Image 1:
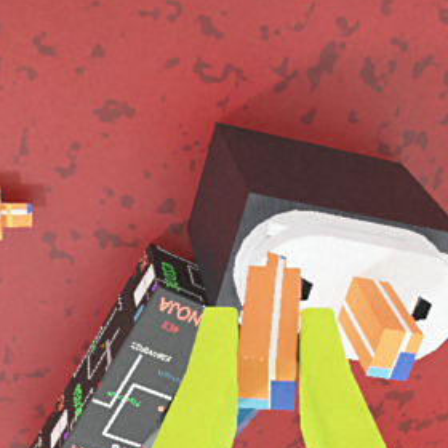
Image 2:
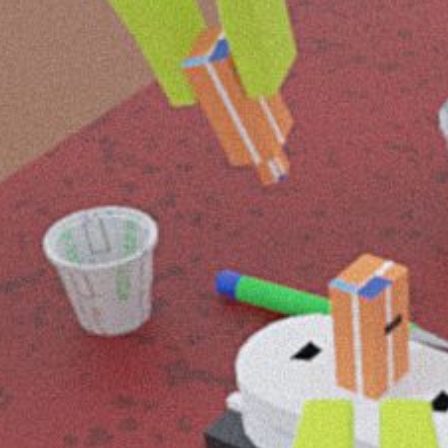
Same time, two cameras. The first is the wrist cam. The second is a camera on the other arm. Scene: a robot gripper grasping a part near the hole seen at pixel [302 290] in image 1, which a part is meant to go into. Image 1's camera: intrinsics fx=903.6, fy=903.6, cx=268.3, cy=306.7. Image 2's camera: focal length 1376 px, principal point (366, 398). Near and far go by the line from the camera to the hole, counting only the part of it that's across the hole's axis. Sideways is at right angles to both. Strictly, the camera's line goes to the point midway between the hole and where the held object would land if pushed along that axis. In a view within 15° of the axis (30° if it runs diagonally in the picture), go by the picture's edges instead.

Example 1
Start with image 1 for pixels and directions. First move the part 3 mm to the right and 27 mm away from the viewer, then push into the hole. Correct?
Not yet. Swing the part's rear end 18° to the right and 5° toward the viewer, pivoting on its tip. Turn it 17° clockwise, as seen from its rear end. Then make that move, and slide it straight in.
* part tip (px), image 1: (276, 264)
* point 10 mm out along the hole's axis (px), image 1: (311, 310)
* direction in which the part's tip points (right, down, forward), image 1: [0.06, -0.67, 0.74]
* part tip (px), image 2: (278, 174)
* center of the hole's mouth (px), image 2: (307, 352)
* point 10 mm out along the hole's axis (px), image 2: (304, 315)
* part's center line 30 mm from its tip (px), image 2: (222, 62)
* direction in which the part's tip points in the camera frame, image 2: [0.34, 0.66, 0.67]
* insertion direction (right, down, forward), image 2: [0.04, 0.78, 0.63]
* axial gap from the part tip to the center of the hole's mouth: 29 mm
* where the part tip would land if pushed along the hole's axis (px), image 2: (288, 284)
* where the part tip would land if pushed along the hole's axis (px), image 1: (250, 207)
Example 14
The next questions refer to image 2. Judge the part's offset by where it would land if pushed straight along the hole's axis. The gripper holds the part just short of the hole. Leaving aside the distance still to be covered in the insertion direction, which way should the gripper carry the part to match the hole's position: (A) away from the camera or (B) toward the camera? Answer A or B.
B
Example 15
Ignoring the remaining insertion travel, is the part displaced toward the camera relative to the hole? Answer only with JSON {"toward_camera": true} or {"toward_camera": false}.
{"toward_camera": false}
